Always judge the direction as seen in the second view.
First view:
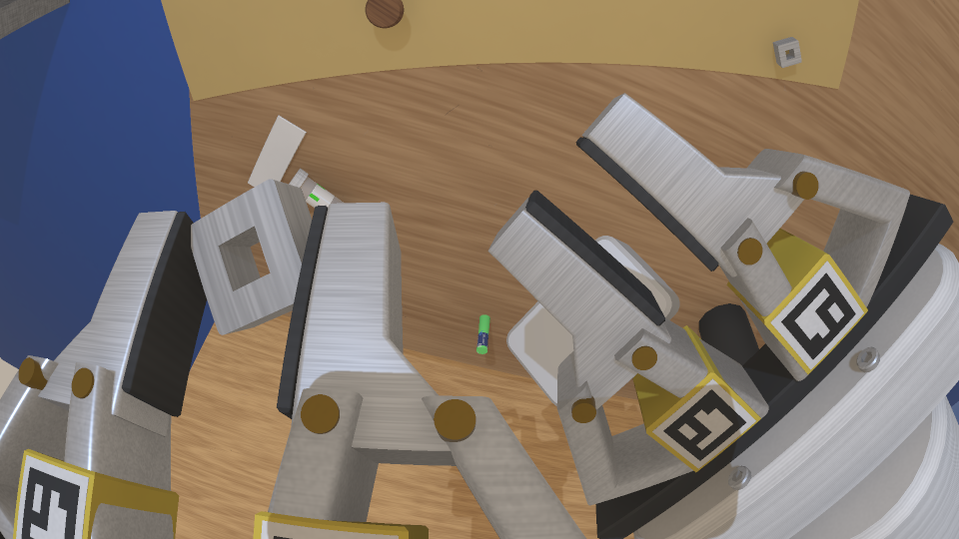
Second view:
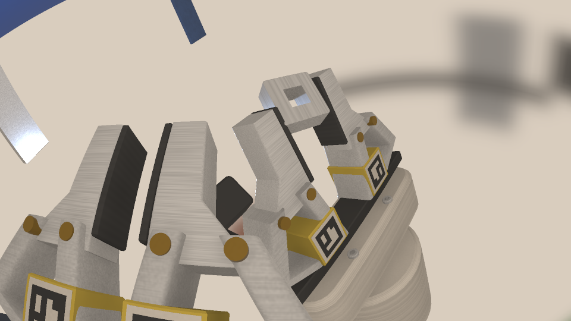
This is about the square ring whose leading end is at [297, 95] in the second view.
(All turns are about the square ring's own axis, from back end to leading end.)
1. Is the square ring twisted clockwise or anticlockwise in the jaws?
clockwise
